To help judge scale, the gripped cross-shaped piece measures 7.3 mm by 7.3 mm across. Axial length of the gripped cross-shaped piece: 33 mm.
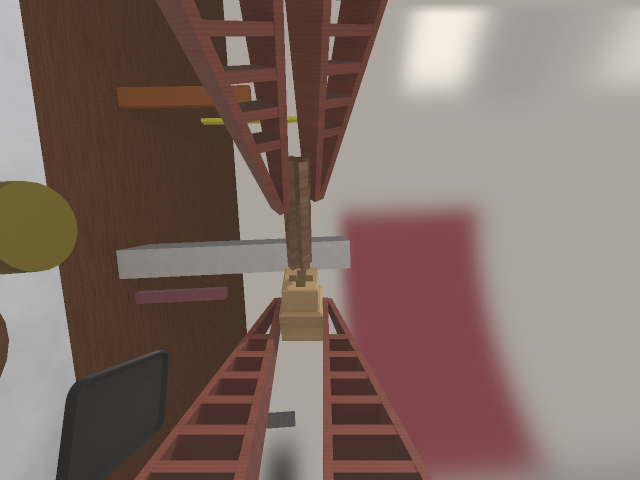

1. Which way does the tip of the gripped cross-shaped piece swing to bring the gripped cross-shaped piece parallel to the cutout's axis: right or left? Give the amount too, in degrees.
1 degree right
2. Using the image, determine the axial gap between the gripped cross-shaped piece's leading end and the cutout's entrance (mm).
4.6
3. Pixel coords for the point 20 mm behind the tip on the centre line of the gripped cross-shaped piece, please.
(297, 205)
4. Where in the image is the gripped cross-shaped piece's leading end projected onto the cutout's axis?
(300, 267)
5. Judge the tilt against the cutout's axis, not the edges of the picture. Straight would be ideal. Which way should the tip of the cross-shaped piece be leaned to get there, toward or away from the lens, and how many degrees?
Away from the lens, 3°
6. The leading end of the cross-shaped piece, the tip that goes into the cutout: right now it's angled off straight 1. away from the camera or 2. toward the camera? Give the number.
2
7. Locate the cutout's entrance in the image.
(300, 278)
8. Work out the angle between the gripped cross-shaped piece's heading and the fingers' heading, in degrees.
7
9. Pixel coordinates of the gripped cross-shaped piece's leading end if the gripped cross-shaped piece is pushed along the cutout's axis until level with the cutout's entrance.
(300, 275)
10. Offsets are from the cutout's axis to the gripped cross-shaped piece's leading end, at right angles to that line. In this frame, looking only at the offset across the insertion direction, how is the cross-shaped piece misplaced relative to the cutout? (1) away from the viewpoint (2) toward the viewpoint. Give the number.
1
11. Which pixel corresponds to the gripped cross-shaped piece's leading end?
(300, 264)
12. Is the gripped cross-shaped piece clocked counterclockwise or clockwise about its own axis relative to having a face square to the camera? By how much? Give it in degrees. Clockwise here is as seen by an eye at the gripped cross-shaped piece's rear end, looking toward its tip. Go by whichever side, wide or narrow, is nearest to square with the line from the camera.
32 degrees counterclockwise
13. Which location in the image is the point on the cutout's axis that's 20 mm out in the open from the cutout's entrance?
(297, 224)
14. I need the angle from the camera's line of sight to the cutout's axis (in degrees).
48
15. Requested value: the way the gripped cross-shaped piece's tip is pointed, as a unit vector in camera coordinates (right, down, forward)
[0.00, 0.86, 0.52]
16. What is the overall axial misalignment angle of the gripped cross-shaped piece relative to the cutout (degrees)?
3
